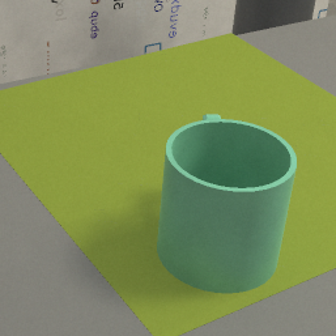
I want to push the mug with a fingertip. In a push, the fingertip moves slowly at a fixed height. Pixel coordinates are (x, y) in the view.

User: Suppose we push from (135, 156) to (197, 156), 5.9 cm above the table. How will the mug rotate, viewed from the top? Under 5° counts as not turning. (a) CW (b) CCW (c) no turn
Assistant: a
